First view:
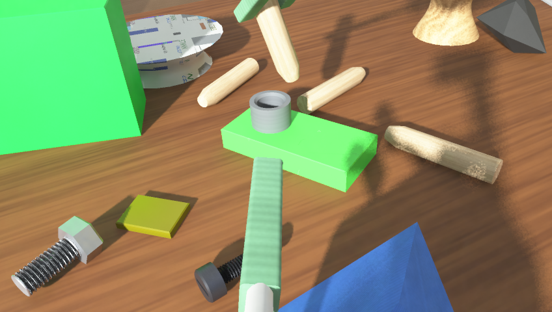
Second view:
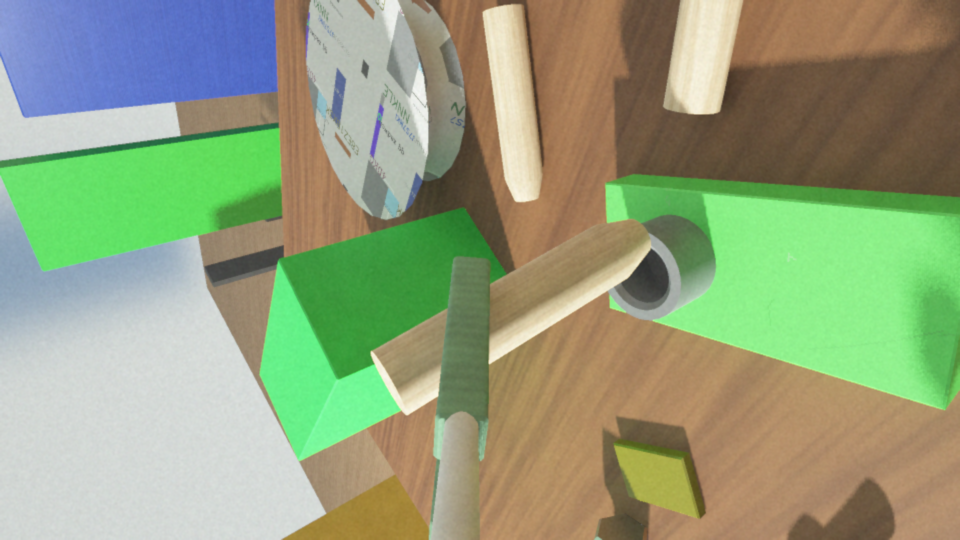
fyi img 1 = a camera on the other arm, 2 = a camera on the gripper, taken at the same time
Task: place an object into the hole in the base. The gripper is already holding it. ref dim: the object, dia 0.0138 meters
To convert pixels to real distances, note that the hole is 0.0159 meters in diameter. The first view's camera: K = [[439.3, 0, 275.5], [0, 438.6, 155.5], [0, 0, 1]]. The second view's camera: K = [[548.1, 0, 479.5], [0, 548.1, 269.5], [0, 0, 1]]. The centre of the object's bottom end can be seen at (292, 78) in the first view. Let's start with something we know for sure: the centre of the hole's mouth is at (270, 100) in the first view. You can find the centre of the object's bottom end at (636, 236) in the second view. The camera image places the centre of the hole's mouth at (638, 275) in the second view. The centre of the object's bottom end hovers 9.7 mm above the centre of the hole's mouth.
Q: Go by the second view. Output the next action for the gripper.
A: Tilt the object's back end 7° toward the top of the picture and 16° nearer to the camera, pivoting on its tip. Move the object 8.8 mm toward the bottom of the picture and 13.1 mm further from the camera. Then guide it straight in.
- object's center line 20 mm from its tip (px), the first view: (281, 49)
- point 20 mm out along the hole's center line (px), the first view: (267, 68)
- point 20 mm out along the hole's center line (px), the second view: (585, 299)
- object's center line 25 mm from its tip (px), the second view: (550, 287)
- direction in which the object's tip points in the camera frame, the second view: [0.83, -0.46, 0.33]
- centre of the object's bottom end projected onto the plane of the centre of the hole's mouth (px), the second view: (662, 225)
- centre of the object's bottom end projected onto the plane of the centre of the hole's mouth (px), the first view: (292, 92)
